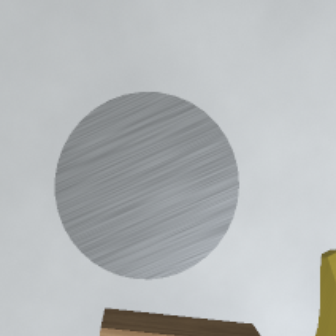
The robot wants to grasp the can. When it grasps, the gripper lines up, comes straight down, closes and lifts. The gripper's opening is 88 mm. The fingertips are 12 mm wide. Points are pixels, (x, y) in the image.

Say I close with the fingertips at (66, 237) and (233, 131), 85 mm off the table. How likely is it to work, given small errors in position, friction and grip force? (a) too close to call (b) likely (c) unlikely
b
